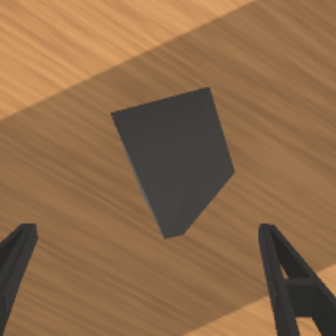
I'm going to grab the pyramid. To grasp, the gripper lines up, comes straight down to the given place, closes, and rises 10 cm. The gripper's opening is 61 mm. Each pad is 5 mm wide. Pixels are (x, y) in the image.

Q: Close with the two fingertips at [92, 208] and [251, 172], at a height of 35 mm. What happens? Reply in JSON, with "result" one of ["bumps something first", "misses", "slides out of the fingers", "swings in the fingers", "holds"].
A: {"result": "holds"}
